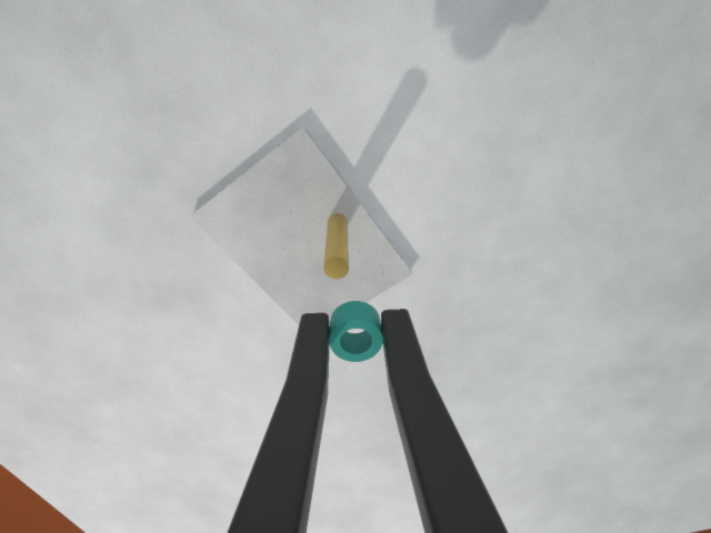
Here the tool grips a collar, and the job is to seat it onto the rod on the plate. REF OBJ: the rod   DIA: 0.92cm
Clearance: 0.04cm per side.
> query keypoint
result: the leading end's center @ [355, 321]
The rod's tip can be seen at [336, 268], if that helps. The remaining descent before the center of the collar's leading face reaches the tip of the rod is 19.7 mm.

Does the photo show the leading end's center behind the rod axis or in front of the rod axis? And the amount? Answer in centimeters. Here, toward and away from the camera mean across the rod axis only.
Behind, 0.92 cm

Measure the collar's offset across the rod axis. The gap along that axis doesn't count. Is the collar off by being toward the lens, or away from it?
Away from the lens, 9.2 mm.

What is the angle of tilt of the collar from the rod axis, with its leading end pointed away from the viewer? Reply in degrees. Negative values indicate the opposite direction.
0

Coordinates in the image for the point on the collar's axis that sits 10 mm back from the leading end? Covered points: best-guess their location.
[356, 340]

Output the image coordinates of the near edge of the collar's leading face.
[355, 300]

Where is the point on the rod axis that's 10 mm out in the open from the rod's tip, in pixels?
[335, 282]

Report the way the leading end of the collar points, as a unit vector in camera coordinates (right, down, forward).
[-0.03, -0.48, 0.88]

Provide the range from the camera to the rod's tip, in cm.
14.4 cm

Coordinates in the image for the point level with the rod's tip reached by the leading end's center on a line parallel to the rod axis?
[353, 289]

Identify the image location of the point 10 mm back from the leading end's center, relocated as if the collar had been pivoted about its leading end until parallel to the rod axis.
[356, 340]
